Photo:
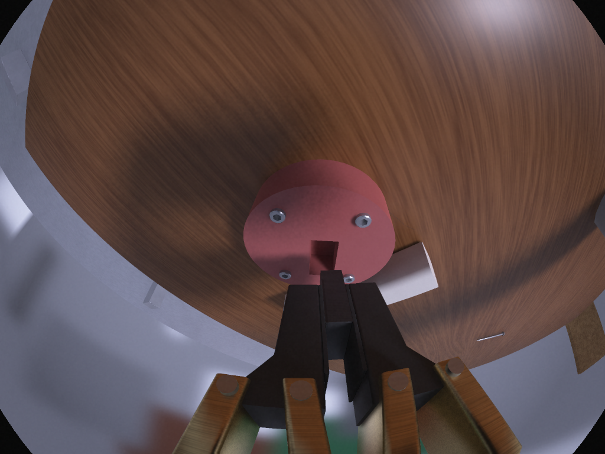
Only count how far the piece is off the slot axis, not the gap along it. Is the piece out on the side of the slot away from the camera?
No
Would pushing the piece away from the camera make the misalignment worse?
No
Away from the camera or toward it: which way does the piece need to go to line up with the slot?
away
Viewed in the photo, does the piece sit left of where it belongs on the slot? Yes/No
No
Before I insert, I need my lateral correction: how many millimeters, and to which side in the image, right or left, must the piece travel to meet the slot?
3.2 mm, left
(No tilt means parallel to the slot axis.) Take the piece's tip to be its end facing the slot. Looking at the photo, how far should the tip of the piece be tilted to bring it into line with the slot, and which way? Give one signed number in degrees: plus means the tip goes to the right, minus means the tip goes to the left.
5.8°
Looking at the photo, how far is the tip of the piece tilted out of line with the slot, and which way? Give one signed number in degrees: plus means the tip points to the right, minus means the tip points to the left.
-5.8°
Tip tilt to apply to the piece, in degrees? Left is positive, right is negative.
-5.8°
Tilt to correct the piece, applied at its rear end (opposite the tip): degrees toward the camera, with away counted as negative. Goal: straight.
-18.7°
